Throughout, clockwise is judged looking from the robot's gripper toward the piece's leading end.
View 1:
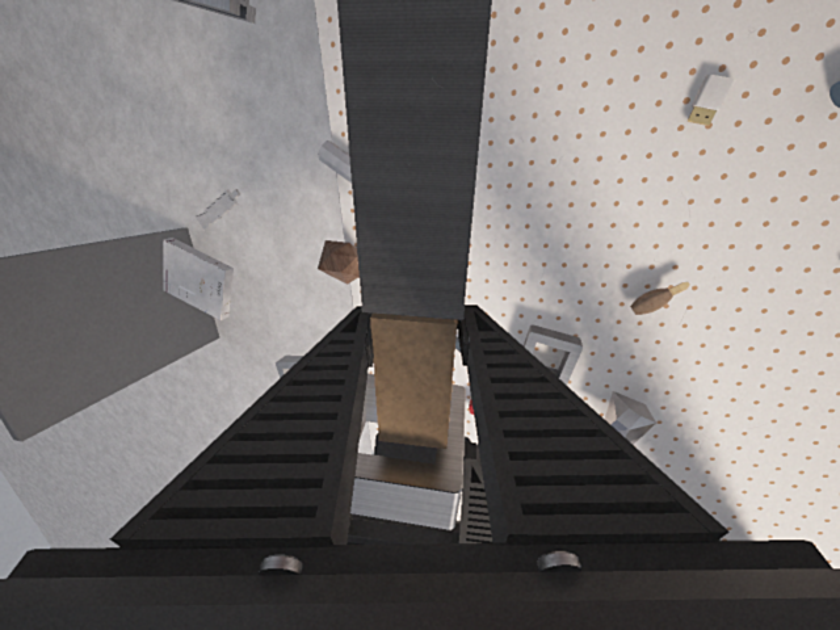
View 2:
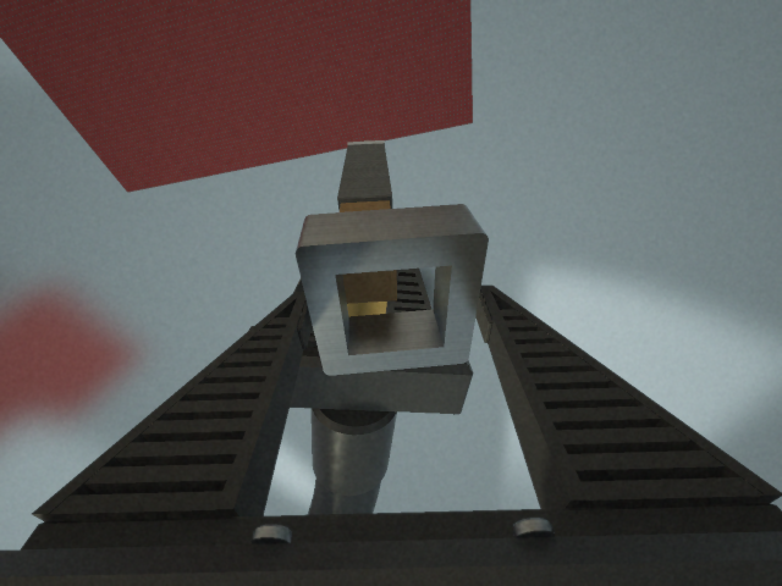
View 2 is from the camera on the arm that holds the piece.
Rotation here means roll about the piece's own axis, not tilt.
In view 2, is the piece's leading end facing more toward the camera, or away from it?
away
